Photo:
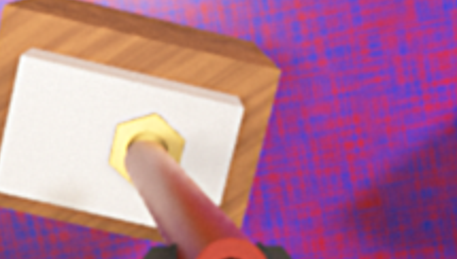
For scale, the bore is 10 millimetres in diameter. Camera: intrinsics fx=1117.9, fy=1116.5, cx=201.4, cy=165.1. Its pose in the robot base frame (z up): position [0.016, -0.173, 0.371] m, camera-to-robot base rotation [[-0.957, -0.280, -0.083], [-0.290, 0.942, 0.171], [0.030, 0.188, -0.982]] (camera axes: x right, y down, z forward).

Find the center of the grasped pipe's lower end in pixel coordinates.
(145, 161)
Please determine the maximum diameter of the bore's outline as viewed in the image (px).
43 px
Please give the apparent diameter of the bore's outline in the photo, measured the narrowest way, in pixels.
42 px
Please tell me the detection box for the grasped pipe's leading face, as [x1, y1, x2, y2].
[123, 139, 167, 183]
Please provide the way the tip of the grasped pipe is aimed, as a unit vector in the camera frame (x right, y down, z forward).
[-0.14, -0.13, 0.98]
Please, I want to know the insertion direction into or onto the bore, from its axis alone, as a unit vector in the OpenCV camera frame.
[-0.03, -0.19, 0.98]
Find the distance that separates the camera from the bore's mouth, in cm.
26.0 cm
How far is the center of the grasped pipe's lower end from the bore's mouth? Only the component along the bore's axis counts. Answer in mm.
Unclear from nearly end-on: probably 0 to 21 mm. A side view would settle it.
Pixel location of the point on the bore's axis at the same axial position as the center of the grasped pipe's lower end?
(145, 165)
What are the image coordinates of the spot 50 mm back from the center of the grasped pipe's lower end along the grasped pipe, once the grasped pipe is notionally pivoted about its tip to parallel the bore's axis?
(140, 214)
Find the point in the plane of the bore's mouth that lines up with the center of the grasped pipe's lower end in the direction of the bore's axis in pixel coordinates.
(146, 148)
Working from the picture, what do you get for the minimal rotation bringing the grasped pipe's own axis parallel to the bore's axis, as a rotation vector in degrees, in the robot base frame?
[-5, 5, 0]
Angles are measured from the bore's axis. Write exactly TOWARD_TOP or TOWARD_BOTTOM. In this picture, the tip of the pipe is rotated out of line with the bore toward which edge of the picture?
TOWARD_BOTTOM
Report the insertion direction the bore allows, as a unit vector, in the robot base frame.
[0.00, 0.00, -1.00]
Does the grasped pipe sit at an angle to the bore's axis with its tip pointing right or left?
Left
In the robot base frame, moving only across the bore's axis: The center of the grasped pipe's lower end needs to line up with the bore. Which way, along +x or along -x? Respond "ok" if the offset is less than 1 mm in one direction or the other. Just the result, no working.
ok
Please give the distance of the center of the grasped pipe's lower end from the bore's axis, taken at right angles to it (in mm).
0.7 mm
